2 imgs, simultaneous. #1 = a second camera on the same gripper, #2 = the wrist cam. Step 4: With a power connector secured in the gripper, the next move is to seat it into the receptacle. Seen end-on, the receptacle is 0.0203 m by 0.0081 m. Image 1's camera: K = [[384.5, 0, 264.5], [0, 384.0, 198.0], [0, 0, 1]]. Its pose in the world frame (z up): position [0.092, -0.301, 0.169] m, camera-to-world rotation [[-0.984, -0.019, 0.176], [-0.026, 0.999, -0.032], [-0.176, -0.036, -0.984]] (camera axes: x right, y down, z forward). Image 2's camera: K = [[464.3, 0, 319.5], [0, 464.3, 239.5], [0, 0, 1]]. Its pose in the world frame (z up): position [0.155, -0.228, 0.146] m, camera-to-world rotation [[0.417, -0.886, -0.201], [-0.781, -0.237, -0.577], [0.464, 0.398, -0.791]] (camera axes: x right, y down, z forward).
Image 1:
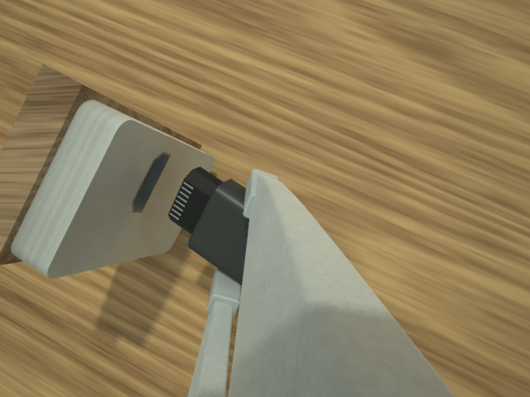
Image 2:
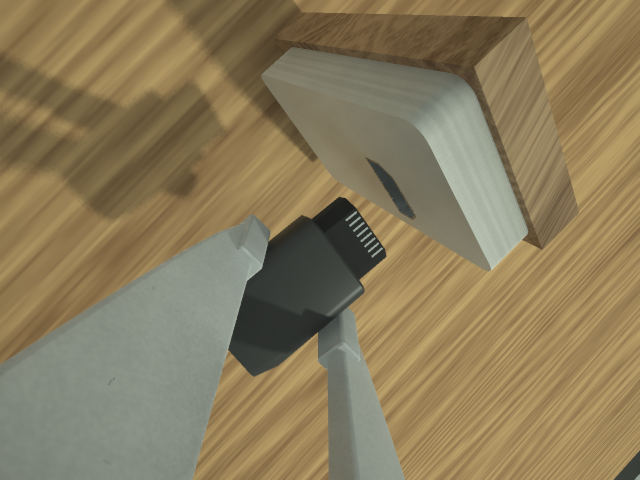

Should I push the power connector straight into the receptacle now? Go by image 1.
No. Tilt the power connector's tail end 5° toward the top of the picture, pivoting on its tip. Turn it 20° clockwise, as seen from its tail end. Shift the power connector 1.6 mm toward the bottom of the picture and 0.6 mm further from the camera. Then push it straight in.
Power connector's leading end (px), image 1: [181, 194]
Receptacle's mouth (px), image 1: [149, 182]
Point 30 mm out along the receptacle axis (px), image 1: [230, 227]
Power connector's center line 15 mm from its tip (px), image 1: [220, 220]
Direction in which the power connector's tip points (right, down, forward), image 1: [-0.82, -0.54, 0.16]
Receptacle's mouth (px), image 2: [393, 191]
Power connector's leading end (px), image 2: [365, 227]
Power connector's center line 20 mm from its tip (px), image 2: [305, 276]
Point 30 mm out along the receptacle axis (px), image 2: [309, 272]
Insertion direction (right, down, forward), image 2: [0.72, -0.69, 0.08]
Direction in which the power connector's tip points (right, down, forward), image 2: [0.77, -0.63, 0.13]
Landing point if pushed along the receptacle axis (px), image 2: [397, 196]
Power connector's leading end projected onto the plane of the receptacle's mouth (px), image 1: [151, 177]
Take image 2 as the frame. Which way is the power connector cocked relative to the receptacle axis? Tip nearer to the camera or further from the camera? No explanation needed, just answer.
Further
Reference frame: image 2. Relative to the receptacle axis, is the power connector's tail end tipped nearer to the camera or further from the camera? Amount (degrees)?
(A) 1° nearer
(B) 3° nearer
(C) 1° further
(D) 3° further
B
